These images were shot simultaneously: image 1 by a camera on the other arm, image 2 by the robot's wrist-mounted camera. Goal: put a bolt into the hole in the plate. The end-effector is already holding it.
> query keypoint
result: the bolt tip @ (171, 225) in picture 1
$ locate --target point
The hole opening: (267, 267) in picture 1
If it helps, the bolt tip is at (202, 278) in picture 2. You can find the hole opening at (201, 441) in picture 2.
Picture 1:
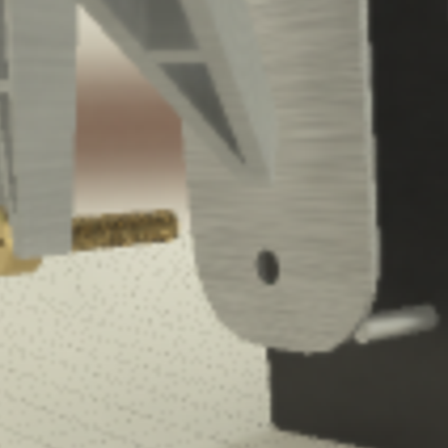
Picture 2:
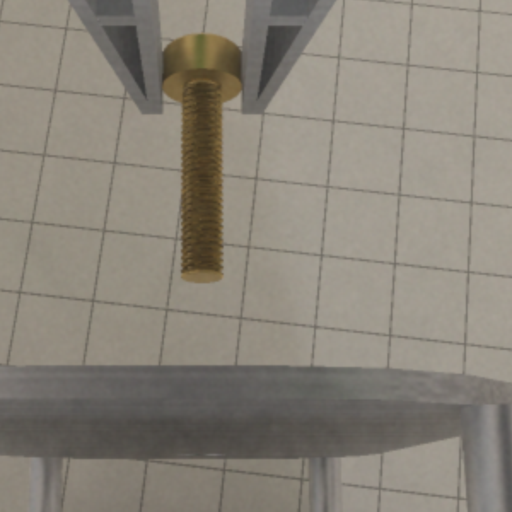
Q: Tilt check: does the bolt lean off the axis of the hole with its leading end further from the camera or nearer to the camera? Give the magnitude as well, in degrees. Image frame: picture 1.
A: 0 deg
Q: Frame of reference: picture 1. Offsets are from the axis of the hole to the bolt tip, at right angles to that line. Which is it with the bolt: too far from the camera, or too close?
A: Too close to the camera, 1.0 mm.
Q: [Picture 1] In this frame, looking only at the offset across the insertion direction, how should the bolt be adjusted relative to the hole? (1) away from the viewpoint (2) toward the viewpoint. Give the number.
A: 1
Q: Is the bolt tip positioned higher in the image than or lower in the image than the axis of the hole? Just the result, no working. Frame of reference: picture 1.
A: Higher
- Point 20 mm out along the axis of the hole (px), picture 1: (181, 278)
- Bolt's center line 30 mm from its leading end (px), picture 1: (14, 240)
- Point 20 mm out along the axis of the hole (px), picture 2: (201, 302)
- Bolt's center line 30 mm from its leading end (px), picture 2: (202, 76)
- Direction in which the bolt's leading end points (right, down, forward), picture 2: [0.00, 0.97, -0.24]
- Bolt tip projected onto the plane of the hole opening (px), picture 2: (202, 437)
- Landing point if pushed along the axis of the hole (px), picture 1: (263, 216)
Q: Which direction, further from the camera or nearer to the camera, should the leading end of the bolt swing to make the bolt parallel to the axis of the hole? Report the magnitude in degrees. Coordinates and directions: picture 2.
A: 0 deg
